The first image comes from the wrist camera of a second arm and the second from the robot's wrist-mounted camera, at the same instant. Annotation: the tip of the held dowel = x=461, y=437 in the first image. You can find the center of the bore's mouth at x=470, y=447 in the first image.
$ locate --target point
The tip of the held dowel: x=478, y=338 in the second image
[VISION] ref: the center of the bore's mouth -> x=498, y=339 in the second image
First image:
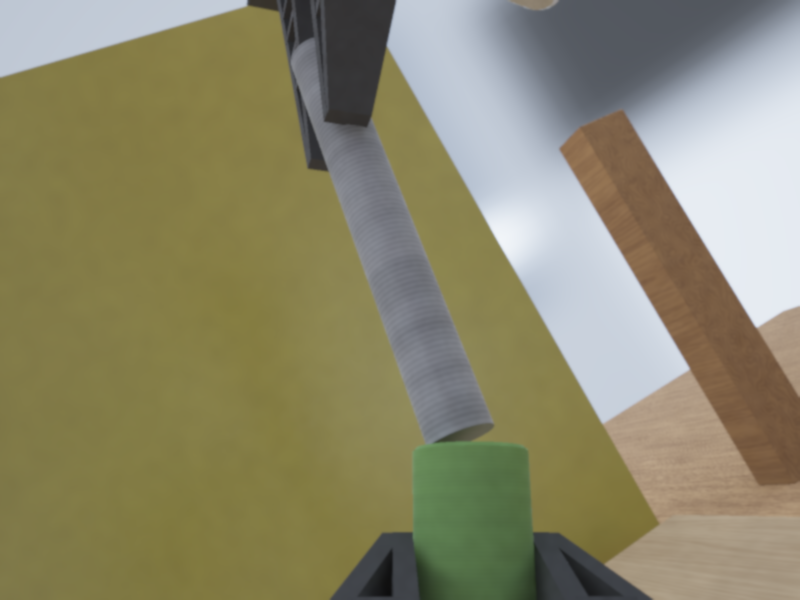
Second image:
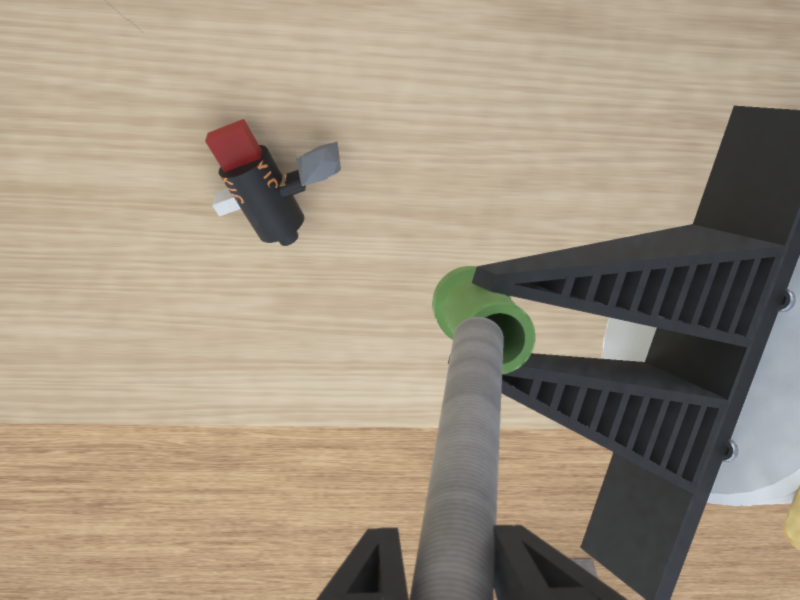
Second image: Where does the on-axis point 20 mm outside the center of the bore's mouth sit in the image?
x=529, y=376

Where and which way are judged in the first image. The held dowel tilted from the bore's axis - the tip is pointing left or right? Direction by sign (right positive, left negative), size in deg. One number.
19

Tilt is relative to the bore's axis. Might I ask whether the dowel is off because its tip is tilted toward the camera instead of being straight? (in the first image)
Yes

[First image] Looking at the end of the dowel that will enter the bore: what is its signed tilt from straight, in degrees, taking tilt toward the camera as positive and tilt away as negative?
5°

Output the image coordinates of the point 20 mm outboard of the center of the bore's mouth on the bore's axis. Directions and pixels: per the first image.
x=464, y=264

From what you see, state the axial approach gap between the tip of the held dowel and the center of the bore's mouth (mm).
1.4 mm

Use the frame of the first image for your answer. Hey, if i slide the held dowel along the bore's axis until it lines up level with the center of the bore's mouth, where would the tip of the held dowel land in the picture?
x=461, y=451

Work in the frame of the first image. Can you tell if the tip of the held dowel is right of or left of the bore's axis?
Left

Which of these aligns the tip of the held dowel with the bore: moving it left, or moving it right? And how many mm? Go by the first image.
Right, 0.9 mm

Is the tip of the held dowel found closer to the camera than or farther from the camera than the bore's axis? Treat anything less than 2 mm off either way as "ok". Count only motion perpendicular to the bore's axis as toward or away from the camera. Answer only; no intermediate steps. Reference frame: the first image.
Farther

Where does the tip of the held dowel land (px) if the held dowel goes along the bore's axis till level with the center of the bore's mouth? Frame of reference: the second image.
x=476, y=336

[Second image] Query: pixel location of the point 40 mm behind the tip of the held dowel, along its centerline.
x=458, y=528

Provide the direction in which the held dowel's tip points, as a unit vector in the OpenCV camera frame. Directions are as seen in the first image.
[0.32, 0.86, -0.40]

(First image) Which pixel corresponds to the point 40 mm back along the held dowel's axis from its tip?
x=352, y=149

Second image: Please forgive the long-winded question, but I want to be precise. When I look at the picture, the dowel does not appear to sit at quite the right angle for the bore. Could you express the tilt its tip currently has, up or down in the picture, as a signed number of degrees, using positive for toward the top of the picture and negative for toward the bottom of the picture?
+16°

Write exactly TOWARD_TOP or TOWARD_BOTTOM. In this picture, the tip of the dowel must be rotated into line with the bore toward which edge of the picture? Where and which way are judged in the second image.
TOWARD_BOTTOM
